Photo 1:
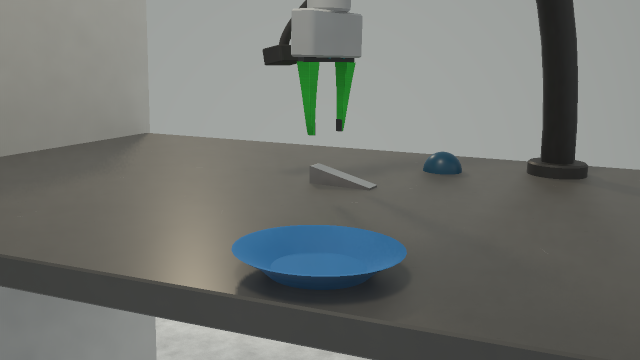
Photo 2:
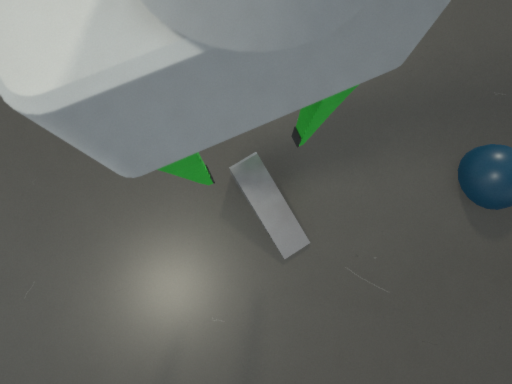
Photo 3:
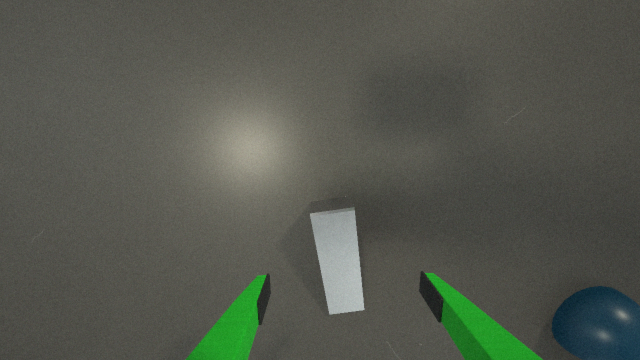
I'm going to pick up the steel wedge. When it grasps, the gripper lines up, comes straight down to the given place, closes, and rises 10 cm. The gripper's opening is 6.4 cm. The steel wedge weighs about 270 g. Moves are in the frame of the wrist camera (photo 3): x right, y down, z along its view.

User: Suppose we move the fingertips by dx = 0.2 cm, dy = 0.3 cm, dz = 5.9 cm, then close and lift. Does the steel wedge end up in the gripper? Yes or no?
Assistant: Yes

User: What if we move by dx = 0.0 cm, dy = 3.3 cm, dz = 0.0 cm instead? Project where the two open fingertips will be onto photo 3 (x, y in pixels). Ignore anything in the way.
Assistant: (270, 359) and (419, 357)
